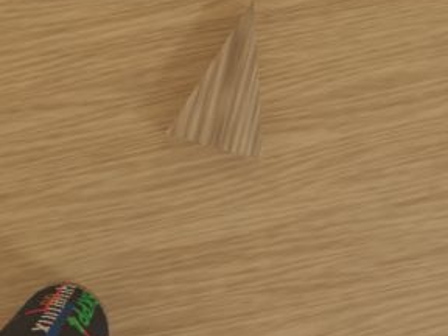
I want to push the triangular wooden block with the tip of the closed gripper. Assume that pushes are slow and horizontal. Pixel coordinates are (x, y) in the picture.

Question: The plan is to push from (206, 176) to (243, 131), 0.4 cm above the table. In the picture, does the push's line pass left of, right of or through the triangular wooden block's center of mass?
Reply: Right of it

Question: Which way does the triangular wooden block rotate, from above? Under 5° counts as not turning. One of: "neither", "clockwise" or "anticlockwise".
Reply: anticlockwise
